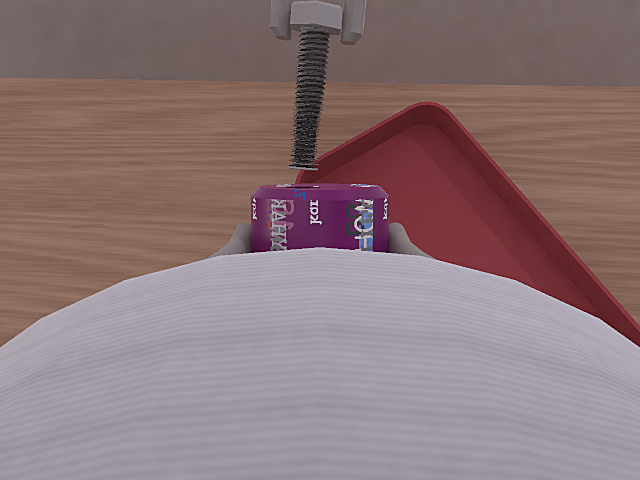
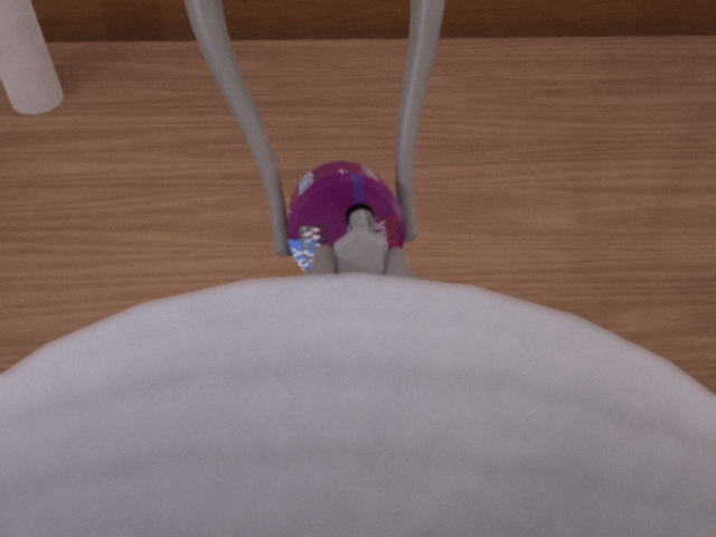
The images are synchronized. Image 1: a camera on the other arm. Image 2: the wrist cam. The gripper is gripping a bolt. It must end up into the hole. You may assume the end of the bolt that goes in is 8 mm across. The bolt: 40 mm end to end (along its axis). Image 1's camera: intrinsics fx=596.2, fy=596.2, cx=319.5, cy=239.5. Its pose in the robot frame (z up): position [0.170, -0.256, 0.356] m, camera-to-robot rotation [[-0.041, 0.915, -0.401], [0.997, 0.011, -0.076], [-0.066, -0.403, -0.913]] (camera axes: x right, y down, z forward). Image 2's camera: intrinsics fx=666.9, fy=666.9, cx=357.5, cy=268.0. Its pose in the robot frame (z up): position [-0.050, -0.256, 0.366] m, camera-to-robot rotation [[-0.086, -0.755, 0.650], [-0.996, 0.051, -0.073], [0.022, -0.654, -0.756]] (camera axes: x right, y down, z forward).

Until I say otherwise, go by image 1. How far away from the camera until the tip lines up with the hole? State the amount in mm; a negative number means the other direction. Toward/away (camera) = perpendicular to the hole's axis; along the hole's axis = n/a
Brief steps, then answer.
Image 1: tip at [302, 169], hole at [303, 187]
Image 2: tip at [361, 222], hole at [359, 217]
Let g be the gap along the axis, d the offset away from image 1's camera, and s the offset to the right in image 1
s ≈ -0.1 mm
In image 1 it looks 4.6 mm out along the axis: 1.0 g + 0.05 d = 4.6
In image 2 it looks 1.4 mm out along the axis: 0.24 g + 0.95 d - 0.22 s = 1.4
Solving: g = 4.6 mm, d = 0.3 mm
Answer: -0.3

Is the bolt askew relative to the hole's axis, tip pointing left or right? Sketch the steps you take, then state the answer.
Tip at [302, 169]
30 mm back along its center line: [313, 49]
If it were straight, that would be at [302, 49]
The difference has a component of 11.3 px right
At about 3.97 px/mm, that's 11.3 / 3.97 = 2.8 mm
Its rear end leans asin(2.8 / 30) = 5° that way, so its tip points left
Answer: left
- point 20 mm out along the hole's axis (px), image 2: [366, 233]
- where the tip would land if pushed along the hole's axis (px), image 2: [360, 218]
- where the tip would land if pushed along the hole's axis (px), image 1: [302, 187]
